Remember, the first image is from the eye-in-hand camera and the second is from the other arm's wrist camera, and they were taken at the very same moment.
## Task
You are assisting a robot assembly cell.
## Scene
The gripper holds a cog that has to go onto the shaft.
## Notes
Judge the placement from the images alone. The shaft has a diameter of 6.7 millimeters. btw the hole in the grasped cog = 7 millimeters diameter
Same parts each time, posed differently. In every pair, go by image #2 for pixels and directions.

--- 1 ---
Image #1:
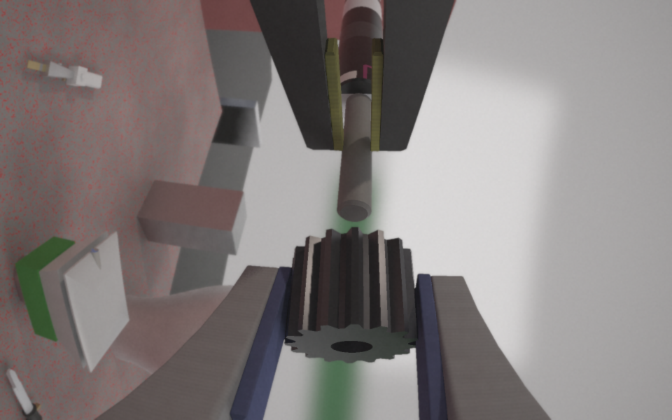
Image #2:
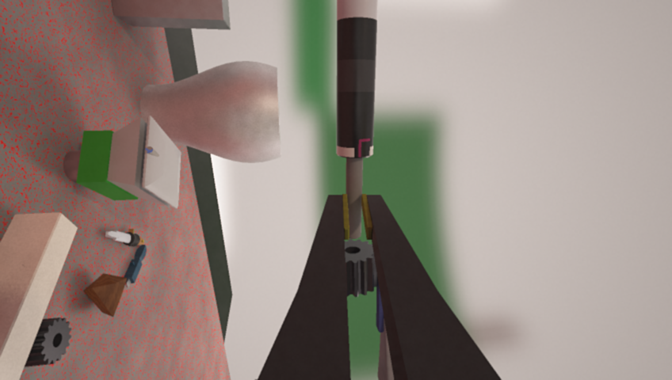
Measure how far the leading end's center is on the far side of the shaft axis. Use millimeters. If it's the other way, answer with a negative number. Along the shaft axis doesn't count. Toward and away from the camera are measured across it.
3.4
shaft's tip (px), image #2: (353, 236)
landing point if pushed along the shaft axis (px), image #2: (352, 232)

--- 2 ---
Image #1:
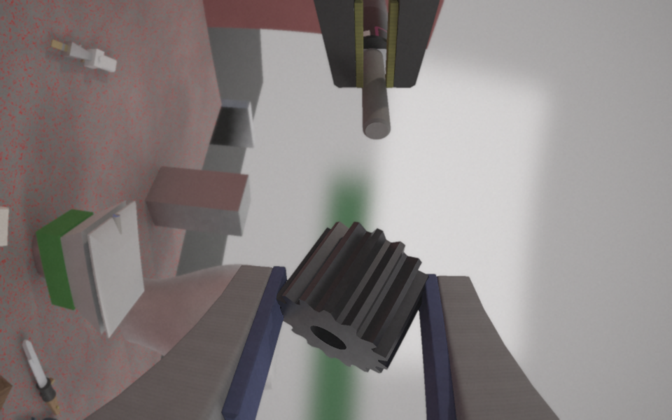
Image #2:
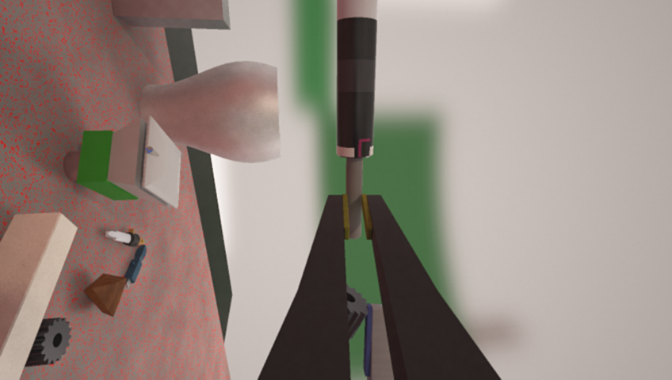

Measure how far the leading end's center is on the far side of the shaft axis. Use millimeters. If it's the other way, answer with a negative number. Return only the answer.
3.6
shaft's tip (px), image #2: (353, 236)
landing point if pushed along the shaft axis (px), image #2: (349, 232)

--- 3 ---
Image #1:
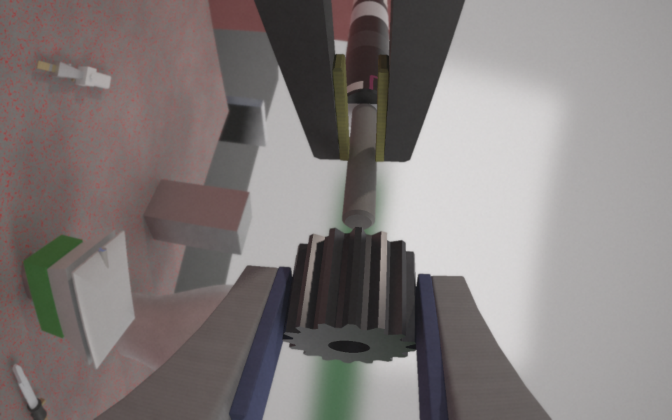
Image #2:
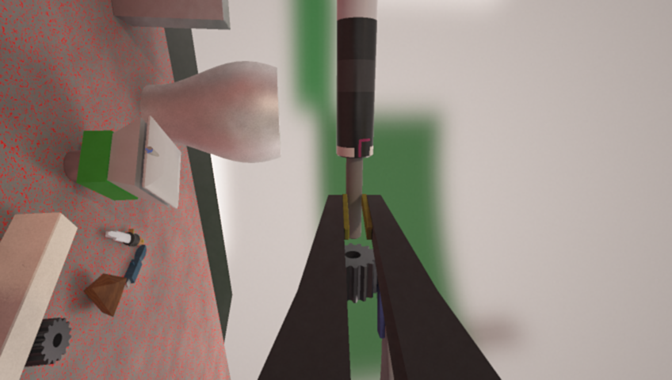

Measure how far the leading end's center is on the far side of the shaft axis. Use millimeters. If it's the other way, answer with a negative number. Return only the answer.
0.0
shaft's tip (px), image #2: (353, 236)
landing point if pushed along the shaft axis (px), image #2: (353, 236)
